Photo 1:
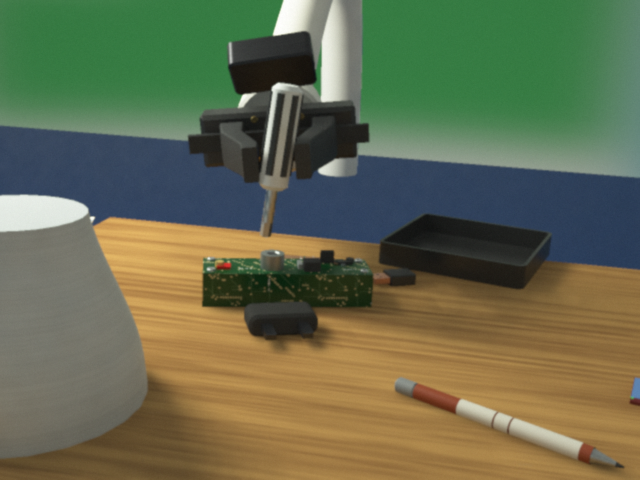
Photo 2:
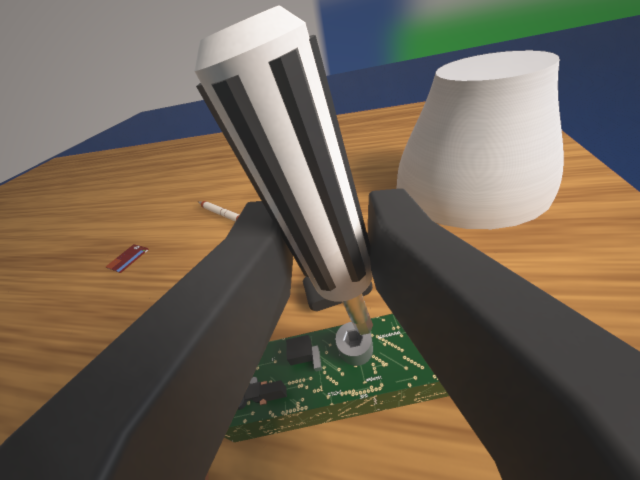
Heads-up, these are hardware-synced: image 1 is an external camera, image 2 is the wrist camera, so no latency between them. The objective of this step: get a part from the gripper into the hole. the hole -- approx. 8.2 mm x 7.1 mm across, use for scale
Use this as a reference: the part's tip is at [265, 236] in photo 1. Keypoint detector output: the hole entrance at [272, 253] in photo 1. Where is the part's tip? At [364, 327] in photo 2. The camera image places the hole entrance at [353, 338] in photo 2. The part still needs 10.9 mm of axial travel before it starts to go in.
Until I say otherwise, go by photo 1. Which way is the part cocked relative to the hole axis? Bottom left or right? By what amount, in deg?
Left, 6°
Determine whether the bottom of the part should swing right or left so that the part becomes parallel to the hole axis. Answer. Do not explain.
Right
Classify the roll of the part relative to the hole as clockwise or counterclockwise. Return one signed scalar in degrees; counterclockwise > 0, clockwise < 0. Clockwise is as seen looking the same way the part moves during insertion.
-6
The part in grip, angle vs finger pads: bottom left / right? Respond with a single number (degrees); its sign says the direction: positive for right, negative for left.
-13
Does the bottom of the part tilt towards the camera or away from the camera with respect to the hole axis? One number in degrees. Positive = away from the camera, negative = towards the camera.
-1
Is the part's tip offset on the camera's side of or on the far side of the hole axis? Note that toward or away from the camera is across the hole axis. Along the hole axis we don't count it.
Far side
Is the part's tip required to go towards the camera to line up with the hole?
Yes
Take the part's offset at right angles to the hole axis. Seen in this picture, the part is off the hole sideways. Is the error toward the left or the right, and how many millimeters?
Toward the left, 5.3 mm
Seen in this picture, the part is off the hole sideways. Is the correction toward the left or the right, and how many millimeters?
Toward the right, 5.3 mm
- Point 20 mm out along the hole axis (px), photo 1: [273, 223]
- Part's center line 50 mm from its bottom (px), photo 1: [276, 162]
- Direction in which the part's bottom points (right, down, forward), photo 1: [-0.16, 0.96, 0.25]
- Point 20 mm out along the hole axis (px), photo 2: [347, 313]
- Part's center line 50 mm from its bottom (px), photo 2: [329, 243]
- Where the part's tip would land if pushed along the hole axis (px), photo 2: [366, 339]
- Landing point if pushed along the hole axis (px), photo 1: [264, 252]
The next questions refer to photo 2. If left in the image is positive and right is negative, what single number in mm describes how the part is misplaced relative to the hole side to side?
-5.3 mm
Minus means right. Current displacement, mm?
-5.3 mm
